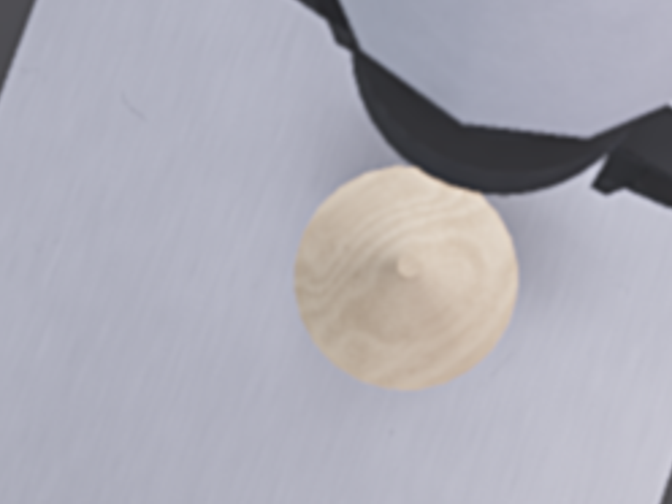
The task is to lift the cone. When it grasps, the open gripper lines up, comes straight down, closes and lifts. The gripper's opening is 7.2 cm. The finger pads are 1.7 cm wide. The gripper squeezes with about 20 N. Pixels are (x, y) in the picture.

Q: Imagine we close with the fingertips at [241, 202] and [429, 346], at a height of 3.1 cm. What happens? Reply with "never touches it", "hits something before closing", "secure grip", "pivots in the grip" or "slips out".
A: slips out
